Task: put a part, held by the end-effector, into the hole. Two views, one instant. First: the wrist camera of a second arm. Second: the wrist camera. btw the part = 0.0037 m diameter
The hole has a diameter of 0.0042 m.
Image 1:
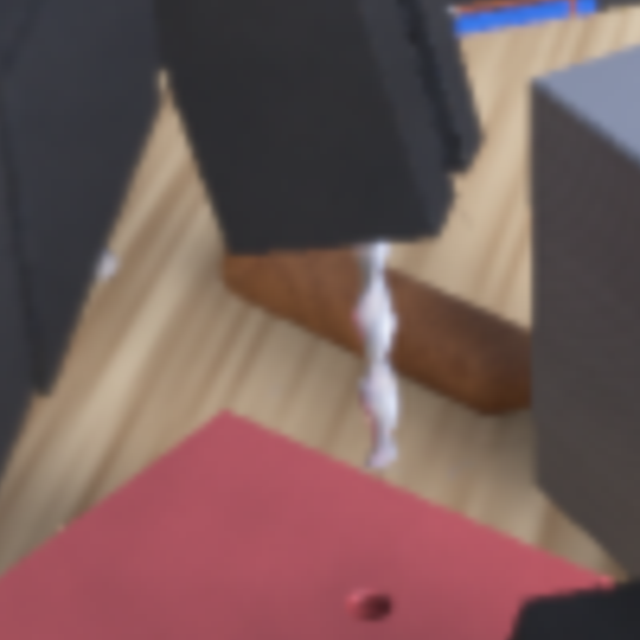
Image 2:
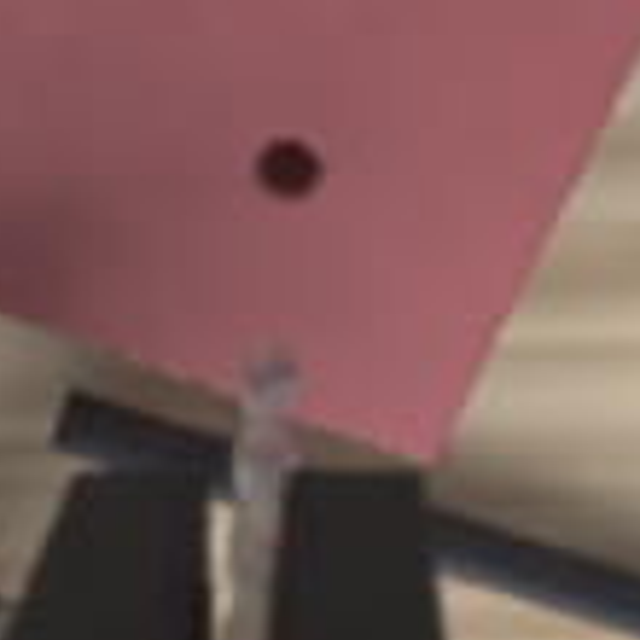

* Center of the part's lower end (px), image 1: (381, 460)
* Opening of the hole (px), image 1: (369, 605)
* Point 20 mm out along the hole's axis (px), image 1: (358, 451)
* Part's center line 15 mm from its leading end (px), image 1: (373, 332)
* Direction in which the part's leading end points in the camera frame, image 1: [-0.01, 0.89, 0.45]
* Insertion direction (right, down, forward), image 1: [-0.01, 0.89, 0.45]
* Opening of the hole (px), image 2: (290, 169)
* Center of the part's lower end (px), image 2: (274, 357)
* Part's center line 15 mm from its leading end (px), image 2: (263, 499)
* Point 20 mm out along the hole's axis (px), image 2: (277, 328)
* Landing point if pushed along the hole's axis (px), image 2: (286, 201)
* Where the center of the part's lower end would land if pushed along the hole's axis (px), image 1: (391, 610)

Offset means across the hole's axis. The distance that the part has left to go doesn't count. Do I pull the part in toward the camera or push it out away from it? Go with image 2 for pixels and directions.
Pull it in toward the camera, 2.3 mm.
